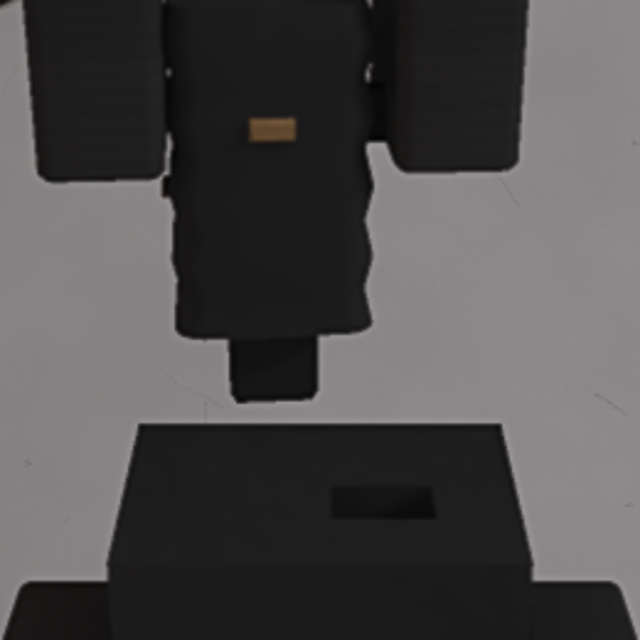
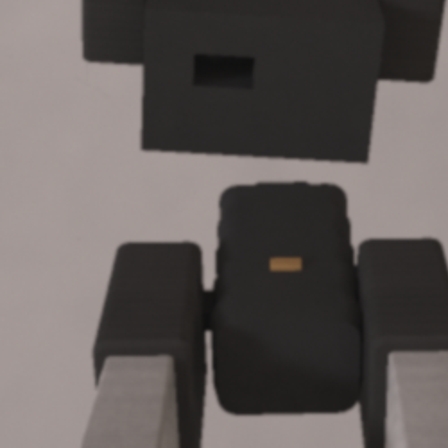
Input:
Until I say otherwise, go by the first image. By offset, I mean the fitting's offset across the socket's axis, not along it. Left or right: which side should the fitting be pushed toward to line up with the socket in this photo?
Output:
right

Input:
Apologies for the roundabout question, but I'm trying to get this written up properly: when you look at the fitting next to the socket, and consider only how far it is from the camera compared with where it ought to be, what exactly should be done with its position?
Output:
Move it closer to the camera

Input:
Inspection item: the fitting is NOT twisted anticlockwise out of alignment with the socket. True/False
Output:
False

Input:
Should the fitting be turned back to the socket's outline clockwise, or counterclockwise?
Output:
clockwise
